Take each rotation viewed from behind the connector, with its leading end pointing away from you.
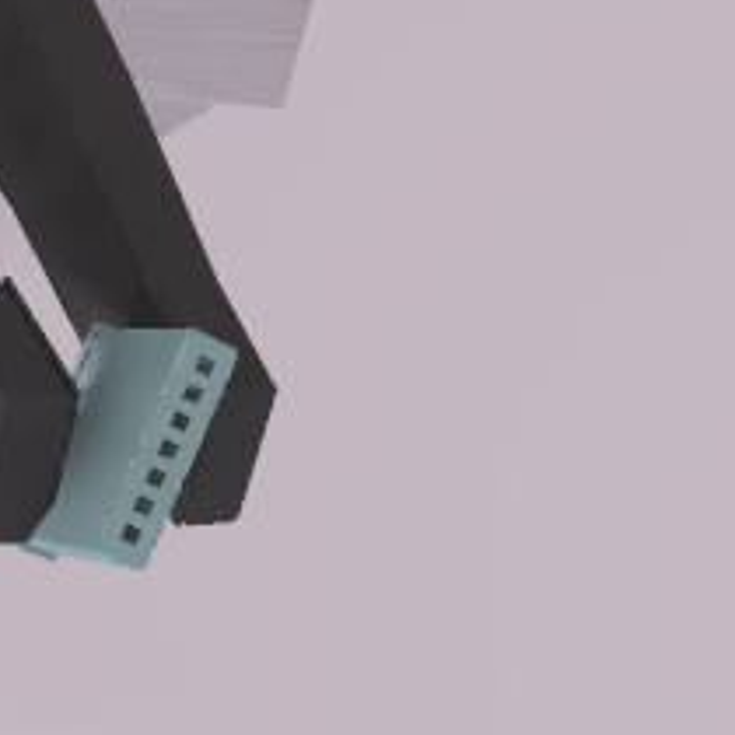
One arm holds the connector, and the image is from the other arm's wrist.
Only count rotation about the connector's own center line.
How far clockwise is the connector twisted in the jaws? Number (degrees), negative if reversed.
-28
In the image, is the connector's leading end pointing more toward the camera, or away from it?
toward
